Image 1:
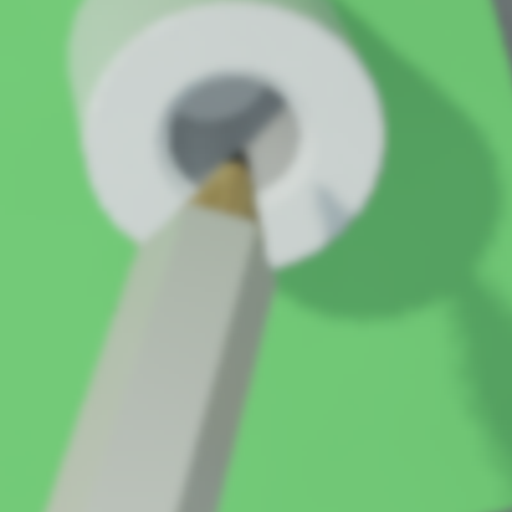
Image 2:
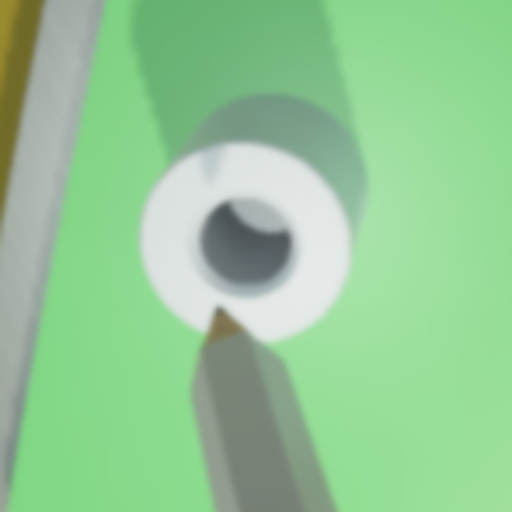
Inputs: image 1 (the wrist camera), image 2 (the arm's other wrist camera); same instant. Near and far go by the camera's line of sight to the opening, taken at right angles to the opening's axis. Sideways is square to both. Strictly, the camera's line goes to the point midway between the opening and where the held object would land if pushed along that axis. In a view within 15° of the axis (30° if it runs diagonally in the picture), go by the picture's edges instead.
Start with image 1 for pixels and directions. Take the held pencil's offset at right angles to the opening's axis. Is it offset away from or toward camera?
Toward
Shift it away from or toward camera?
Away
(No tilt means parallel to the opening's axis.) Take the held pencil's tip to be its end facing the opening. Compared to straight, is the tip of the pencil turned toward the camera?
Yes
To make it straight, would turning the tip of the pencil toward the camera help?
No
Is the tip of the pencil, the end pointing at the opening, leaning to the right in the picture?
Yes
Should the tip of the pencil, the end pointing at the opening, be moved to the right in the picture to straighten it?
No
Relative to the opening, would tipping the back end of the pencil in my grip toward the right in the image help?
Yes
